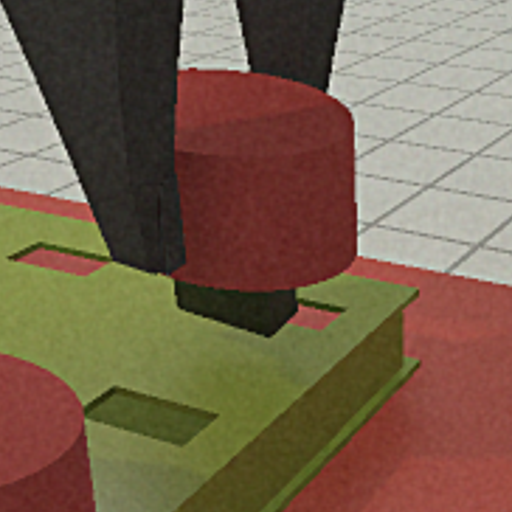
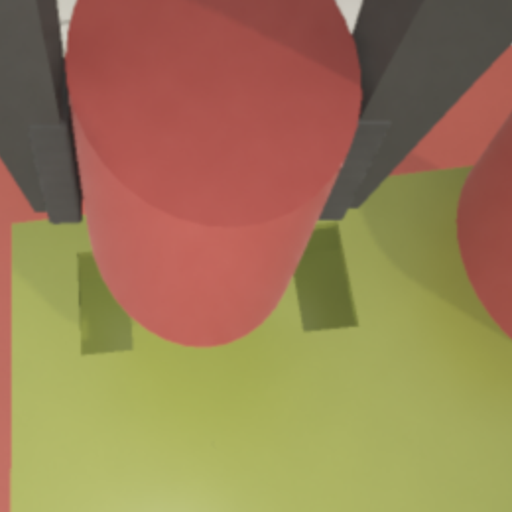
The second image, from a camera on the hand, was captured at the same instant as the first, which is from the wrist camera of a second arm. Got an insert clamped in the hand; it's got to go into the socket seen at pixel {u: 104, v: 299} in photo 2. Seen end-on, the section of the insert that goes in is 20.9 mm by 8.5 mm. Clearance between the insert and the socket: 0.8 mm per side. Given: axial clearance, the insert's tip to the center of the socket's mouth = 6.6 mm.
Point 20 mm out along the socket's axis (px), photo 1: [279, 214]
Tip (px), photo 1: [237, 312]
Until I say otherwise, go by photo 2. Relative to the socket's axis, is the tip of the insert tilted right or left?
Left
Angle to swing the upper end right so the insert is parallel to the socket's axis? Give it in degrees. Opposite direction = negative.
-6
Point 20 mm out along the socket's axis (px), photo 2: [83, 240]
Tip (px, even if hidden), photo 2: [183, 271]
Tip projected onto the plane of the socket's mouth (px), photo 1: [239, 344]
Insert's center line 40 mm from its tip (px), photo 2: [209, 58]
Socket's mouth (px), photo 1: [285, 308]
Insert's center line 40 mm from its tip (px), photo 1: [220, 113]
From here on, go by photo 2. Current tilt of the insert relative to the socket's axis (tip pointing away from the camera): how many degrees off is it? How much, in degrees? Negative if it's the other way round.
-3
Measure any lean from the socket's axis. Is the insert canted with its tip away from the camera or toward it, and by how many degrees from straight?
Tip toward the camera, 3°
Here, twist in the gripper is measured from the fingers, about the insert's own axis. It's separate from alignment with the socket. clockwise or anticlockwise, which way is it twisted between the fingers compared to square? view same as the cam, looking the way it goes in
anticlockwise
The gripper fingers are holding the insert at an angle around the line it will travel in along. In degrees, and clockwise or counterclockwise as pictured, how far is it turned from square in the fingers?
2 degrees, counterclockwise
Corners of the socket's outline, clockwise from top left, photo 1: [223, 308], [252, 287], [347, 308], [321, 330]
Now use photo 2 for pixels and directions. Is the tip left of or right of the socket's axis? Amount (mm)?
Right, 15.7 mm
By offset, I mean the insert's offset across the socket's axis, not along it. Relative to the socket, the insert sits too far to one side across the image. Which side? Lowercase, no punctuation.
right
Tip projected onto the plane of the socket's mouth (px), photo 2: [184, 289]
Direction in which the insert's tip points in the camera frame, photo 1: [-0.02, 0.90, 0.43]
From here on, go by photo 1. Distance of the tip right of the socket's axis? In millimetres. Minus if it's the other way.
-9.1
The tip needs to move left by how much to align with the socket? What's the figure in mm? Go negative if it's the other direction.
-9.1
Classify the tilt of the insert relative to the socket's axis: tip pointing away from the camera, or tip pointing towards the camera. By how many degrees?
Away, 7°
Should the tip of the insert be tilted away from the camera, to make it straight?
No
